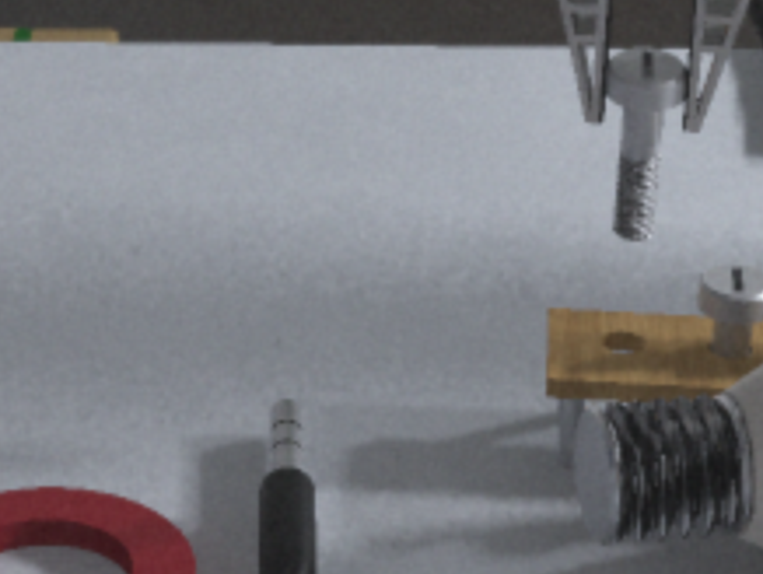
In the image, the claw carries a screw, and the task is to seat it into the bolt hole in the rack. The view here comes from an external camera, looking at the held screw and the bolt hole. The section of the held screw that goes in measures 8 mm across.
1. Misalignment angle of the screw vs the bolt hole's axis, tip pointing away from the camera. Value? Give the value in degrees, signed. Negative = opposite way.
6.6
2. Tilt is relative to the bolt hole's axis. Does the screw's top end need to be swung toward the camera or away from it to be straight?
The top end needs to be swung away from the camera.
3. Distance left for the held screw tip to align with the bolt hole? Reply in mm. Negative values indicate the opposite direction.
0
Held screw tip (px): x=632, y=231
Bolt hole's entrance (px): x=624, y=342
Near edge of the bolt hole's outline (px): x=623, y=352
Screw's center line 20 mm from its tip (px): x=640, y=142
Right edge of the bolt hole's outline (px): x=646, y=344
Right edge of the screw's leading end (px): x=652, y=232
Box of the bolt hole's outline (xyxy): [601, 331, 646, 353]
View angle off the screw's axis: 57.3°
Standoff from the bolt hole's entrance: 25 mm
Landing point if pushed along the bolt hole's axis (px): x=623, y=343
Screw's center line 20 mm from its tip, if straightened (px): x=640, y=137
